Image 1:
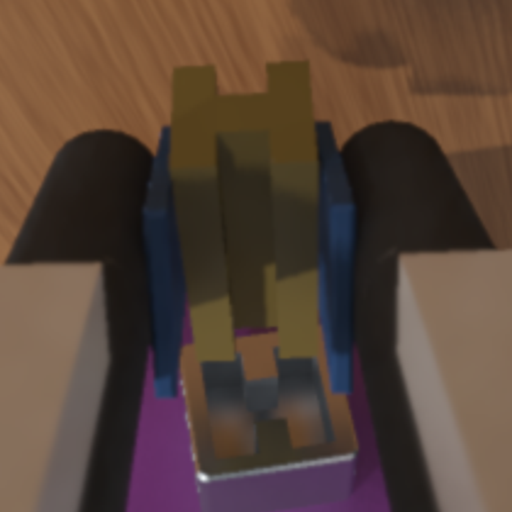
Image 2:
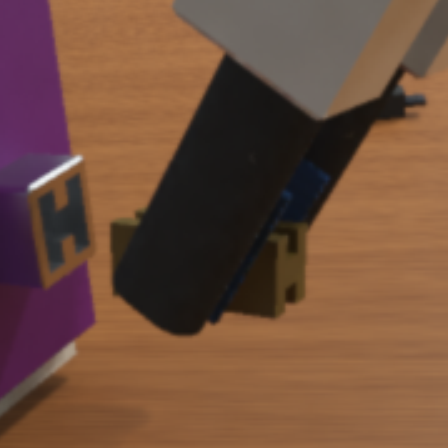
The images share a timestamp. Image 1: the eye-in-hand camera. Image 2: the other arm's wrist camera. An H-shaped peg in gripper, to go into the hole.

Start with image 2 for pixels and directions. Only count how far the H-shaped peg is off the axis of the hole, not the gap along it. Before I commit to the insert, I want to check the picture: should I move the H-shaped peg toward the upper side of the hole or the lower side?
Move it toward the upper side in the picture.
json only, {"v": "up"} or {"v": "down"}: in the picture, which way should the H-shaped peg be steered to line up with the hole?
{"v": "up"}
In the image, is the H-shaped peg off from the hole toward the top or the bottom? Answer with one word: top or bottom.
bottom
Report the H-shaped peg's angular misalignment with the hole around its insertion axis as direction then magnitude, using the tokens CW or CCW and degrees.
CW 7.8
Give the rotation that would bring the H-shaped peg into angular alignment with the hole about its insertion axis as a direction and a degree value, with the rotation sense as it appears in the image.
anticlockwise 7.8 deg
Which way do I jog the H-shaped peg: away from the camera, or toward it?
toward
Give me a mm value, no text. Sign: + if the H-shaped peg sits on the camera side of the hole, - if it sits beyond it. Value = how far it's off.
-2.2
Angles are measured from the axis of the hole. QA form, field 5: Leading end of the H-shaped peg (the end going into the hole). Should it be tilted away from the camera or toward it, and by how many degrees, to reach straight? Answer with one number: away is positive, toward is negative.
1.8°
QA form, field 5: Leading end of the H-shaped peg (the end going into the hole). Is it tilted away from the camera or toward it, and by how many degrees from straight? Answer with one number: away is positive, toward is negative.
-1.8°
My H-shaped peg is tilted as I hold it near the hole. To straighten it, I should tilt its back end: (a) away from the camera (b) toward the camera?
b
